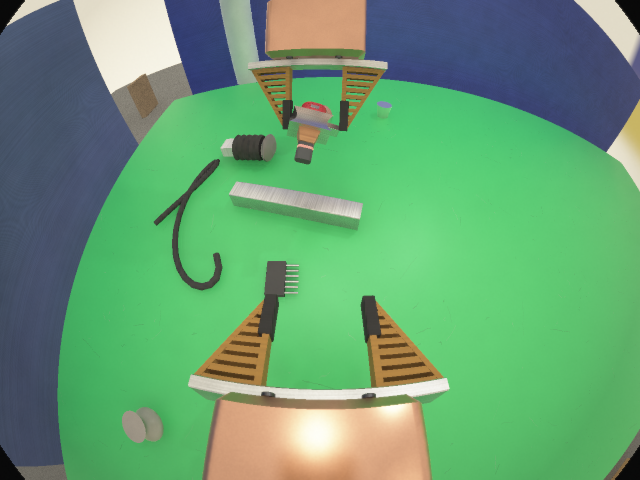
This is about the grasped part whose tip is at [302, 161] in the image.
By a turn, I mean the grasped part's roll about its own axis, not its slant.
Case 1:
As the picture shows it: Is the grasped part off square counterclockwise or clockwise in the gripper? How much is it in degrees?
Clockwise, 17°
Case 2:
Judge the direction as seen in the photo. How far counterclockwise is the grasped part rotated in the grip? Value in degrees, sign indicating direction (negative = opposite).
-17
